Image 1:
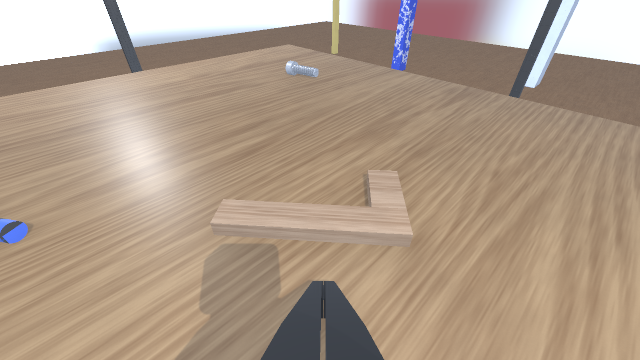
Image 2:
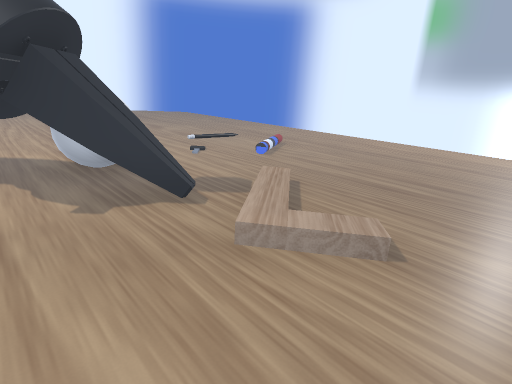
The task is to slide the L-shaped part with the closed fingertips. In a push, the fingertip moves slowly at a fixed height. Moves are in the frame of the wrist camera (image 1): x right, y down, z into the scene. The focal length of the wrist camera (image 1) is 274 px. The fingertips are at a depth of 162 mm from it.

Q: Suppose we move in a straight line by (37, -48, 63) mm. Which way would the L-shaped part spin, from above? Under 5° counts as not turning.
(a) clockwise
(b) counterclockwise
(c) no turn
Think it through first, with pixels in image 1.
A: The push goes from (323, 289) to (367, 200).
In image 1, it goes mostly up.
The center of mass is at (331, 213).
The push's line passes right of the center of mass.
Pushing up, right of the center of mass, turns it counterclockwise.
Answer: b
